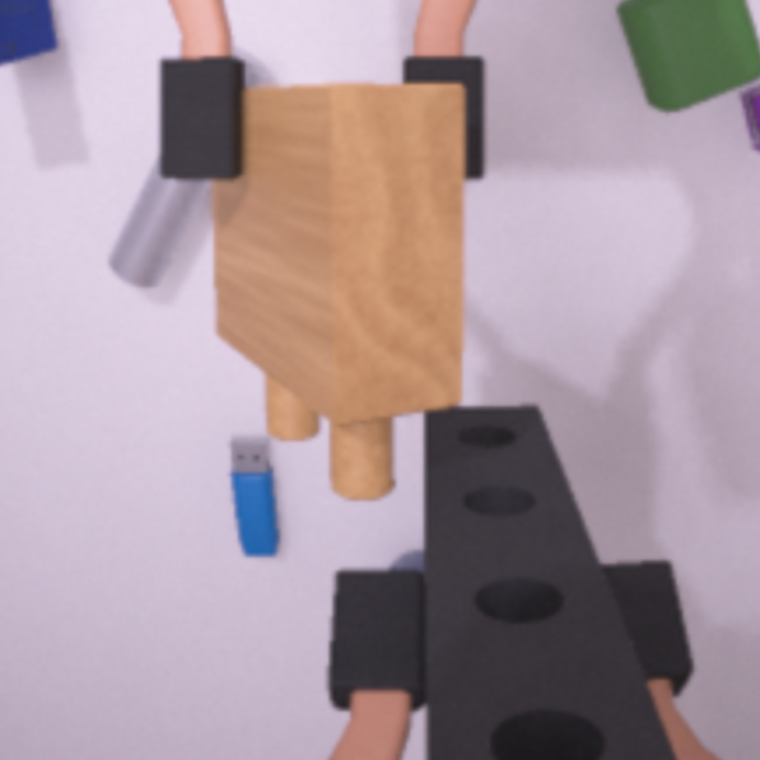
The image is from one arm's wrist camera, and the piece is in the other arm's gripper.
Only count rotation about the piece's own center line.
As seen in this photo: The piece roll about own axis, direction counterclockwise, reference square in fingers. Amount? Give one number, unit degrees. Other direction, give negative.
30
